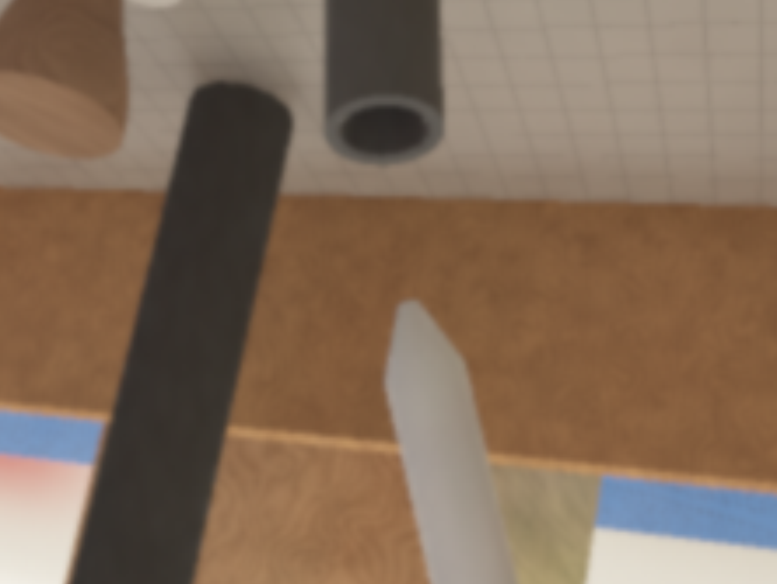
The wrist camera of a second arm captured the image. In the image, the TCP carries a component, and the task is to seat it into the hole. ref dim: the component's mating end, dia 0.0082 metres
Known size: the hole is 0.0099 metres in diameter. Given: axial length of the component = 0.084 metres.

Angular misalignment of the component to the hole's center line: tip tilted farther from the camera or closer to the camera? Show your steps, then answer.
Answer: If it were straight, the component would be seen about 64° from end-on
It's seen about 71° from end-on
Its back end leans 71 - 64 = 7° farther from the camera, so its tip points closer to the camera
=> Closer

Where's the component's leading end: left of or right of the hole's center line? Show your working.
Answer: Tip at [408, 304], hole at [384, 132]
Gap along the axis ≈ 23.4 mm
Pushed straight in, it lands at [404, 109]
Its miss has a component of 20.5 px right
Scale that way ≈ 9.1 px/mm
Offset = 20.5 / 9.1 = 2.3 mm
=> Right

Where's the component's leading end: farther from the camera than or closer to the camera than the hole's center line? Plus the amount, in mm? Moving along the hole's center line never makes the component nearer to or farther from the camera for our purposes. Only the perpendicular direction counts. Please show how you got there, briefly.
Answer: Tip at [408, 304], hole at [384, 132]
Gap along the axis ≈ 23.4 mm
Pushed straight in, it lands at [404, 109]
Its miss has a component of 21.4 px closer to the camera
Scale that way ≈ 5.29 px/mm
Offset = 21.4 / 5.29 = 4.0 mm
=> 4.0 mm closer

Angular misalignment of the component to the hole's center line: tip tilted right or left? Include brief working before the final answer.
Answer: Tip at [408, 304]
20 mm back along its center line: [452, 491]
If it were straight, that would be at [412, 490]
The difference has a component of 40.9 px right
At about 10.27 px/mm, that's 40.9 / 10.27 = 4.0 mm
Its back end leans asin(4.0 / 20) = 12° that way, so its tip points left
=> Left

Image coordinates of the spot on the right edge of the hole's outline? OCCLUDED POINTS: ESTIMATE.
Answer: [428, 130]

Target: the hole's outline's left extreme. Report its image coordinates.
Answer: [340, 133]

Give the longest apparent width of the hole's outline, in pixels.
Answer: 88

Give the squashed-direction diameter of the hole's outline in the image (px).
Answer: 50

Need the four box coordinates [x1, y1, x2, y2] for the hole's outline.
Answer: [340, 105, 428, 156]

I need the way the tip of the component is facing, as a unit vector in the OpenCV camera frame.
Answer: [-0.20, -0.95, 0.23]

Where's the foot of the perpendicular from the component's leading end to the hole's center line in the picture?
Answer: [387, 322]
